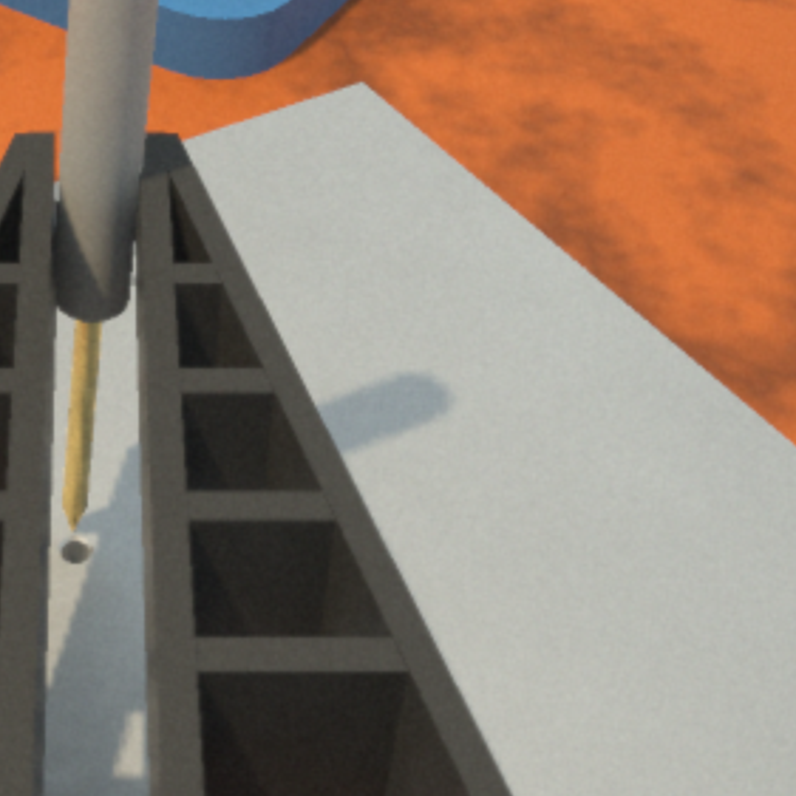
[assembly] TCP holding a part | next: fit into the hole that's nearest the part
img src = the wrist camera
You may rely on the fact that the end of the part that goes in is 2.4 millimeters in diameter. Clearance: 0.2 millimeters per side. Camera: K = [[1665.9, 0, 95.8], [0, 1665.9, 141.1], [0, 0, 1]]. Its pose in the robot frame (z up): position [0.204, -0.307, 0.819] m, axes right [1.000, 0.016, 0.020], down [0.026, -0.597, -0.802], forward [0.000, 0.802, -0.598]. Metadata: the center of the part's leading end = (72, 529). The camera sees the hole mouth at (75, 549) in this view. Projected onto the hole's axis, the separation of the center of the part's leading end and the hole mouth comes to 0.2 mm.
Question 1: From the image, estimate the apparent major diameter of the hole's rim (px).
29 px
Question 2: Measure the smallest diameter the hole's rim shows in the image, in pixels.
23 px
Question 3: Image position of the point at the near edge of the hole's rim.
(75, 561)
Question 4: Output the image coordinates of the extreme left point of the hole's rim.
(60, 549)
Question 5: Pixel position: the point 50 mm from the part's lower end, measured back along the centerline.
(106, 100)
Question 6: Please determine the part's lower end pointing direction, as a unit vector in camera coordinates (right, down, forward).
[-0.06, 0.80, 0.59]
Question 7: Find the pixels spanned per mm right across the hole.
10.6
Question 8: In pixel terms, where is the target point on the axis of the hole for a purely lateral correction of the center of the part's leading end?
(75, 548)
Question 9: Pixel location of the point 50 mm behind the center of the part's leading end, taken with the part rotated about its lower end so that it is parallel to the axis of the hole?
(80, 102)
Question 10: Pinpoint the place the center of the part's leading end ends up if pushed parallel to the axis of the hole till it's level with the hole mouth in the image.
(72, 530)
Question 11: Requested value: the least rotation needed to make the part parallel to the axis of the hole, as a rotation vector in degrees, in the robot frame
[0, -2, 0]
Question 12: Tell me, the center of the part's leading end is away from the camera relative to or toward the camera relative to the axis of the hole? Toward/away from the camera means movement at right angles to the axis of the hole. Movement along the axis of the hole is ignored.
away
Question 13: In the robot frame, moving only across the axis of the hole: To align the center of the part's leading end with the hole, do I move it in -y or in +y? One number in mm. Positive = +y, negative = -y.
-2.3
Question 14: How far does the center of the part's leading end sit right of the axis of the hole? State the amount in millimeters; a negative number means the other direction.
-0.3
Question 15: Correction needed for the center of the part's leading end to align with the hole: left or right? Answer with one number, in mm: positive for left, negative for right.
-0.3
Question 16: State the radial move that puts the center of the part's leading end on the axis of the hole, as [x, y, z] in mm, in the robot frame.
[0.3, -2.3, 0.0]
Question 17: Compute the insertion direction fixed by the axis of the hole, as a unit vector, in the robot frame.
[0.00, 0.00, -1.00]
